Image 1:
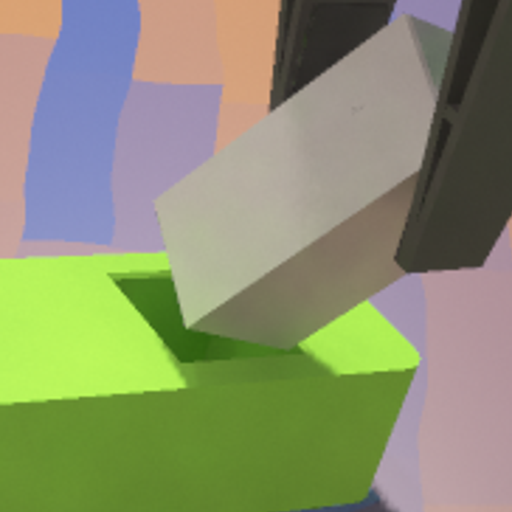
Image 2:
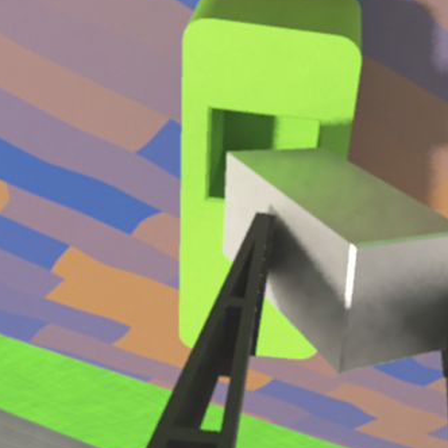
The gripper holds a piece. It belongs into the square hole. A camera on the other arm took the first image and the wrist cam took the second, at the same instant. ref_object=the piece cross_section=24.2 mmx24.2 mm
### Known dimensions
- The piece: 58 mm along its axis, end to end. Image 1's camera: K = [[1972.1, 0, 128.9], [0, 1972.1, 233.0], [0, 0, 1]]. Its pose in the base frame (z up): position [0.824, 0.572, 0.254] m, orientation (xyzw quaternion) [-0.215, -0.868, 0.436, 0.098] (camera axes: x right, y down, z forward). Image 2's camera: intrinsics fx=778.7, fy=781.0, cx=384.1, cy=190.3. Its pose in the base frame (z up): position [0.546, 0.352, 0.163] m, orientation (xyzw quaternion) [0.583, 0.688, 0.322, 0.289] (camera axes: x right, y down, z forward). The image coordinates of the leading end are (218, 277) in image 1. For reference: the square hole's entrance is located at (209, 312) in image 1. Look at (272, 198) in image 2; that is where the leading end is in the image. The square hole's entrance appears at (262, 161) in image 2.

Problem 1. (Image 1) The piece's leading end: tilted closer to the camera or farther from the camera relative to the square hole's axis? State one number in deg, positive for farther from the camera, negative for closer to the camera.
13
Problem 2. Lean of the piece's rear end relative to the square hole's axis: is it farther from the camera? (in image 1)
no
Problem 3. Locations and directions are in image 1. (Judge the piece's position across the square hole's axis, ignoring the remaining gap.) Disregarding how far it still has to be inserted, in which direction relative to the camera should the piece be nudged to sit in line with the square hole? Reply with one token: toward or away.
away
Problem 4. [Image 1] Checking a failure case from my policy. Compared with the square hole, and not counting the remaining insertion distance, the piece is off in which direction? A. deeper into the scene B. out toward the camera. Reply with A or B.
B
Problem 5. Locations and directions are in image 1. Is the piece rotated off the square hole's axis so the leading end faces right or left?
left
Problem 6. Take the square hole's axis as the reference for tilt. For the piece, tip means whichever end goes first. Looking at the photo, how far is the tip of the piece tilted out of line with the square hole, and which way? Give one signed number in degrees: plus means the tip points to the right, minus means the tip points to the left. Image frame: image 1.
-30°
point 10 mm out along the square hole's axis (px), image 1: (225, 263)
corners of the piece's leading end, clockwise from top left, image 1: (154, 205), (250, 231), (282, 348), (185, 327)
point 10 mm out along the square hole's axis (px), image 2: (257, 184)
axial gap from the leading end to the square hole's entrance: 9.8 mm
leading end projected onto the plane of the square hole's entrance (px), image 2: (276, 175)
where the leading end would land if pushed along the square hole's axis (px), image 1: (203, 326)
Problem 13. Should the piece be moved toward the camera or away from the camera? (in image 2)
toward the camera
